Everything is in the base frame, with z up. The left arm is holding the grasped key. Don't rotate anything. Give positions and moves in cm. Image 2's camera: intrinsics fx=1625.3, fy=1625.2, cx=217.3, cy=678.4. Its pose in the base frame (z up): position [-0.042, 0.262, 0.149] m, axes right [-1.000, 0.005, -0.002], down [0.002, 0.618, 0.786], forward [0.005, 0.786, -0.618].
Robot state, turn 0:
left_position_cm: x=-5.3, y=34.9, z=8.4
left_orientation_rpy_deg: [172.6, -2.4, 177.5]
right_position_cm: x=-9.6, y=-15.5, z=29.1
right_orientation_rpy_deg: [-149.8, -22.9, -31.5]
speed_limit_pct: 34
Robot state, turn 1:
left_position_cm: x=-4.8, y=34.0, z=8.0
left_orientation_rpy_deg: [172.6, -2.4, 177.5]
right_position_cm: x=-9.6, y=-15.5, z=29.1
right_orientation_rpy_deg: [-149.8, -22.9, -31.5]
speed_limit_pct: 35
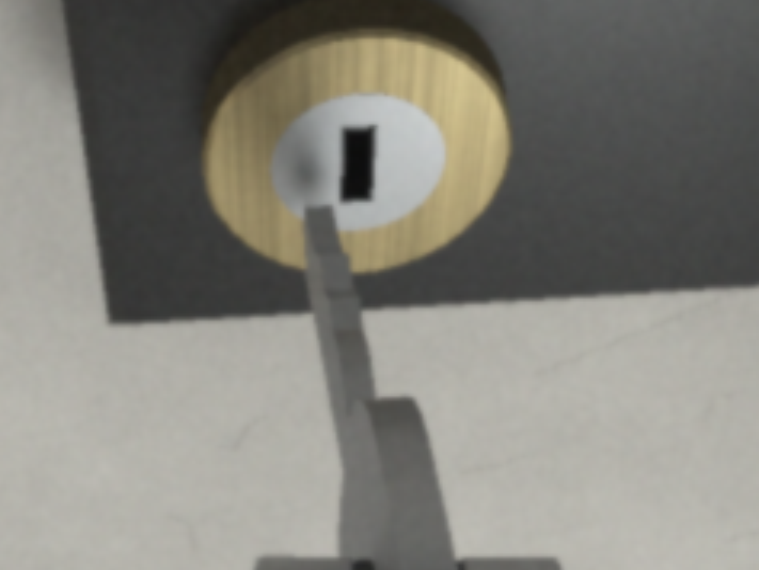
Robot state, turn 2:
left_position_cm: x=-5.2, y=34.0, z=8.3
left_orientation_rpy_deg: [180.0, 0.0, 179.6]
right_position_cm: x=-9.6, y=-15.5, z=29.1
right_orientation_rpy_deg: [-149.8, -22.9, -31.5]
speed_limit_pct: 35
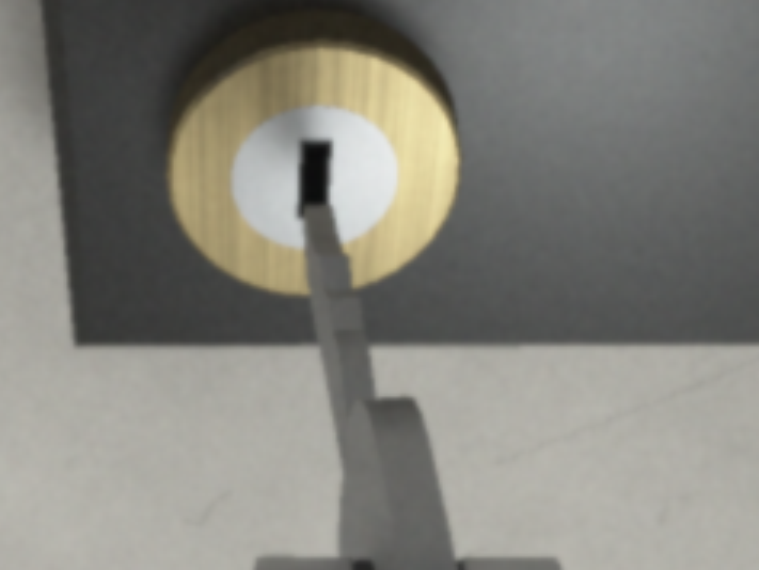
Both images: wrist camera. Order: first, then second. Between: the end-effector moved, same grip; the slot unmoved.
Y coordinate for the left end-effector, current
34.0
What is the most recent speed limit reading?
35%
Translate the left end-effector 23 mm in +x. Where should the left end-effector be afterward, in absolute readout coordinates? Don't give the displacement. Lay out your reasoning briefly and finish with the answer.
Now at x=-5.2, y=34.0, z=8.3
Move by x=2.3, y=0.0, z=0.0
x: -5.2 + 2.3 = -2.9
y: 34.0 + 0.0 = 34.0
z: 8.3 + 0.0 = 8.3
=> x=-2.9, y=34.0, z=8.3
